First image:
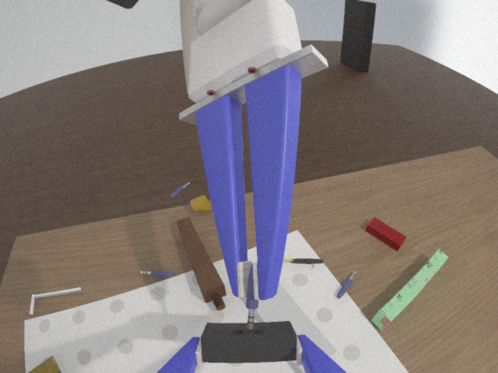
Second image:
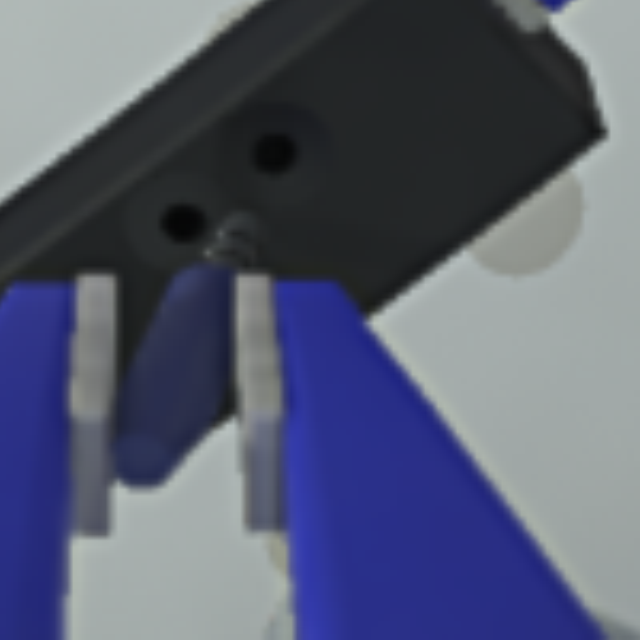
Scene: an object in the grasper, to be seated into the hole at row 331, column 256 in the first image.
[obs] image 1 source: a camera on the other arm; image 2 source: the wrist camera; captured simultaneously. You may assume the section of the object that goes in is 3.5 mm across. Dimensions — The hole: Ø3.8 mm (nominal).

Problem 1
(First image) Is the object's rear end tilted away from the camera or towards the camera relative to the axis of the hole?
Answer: towards
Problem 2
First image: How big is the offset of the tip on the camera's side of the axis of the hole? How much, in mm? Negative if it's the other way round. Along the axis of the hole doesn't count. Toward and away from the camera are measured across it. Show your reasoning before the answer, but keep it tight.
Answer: The first image: tip at (250, 328), hole at (256, 331)
The second image: tip at (245, 229), hole at (184, 223)
Let g be the gap along the axis, d the offset away from the first image's camera, and s the offset to the right in the first image
s ≈ -3.7 mm
In the first image it looks 1.9 mm out along the axis: 0.93 g + 0.37 d = 1.9
In the second image it looks 4.9 mm across the axis (right is positive): 0.72 d - 0.69 s = 4.9
Solving: g = 0.7 mm, d = 3.3 mm
=> -3.3
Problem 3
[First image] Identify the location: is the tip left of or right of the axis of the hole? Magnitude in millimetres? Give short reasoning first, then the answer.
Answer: Tip at (250, 328), hole at (256, 331)
Gap along the axis ≈ 0.8 mm
Pushed straight in, it lands at (250, 330)
Its miss has a component of 6.7 px left
Scale that way ≈ 1.81 px/mm
Offset = 6.7 / 1.81 = 3.7 mm
=> 3.7 mm left
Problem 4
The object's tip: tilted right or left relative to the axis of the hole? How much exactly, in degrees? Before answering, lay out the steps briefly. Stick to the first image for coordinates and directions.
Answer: Tip at (250, 328)
20 mm back along its center line: (252, 296)
If it were straight, that would be at (249, 295)
The difference has a component of 3.5 px right
At about 1.84 px/mm, that's 3.5 / 1.84 = 1.9 mm
Its rear end leans asin(1.9 / 20) = 5° that way, so its tip points left
=> 5 deg left
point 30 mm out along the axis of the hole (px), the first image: (255, 280)
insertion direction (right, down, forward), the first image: [0.02, 0.99, -0.15]
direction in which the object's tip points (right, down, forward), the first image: [-0.07, 1.00, -0.01]
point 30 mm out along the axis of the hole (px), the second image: (164, 411)
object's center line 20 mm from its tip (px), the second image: (196, 338)
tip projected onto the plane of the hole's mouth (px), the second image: (245, 224)
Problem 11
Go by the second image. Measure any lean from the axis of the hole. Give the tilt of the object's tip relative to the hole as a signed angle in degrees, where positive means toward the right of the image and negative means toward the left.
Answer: +9°
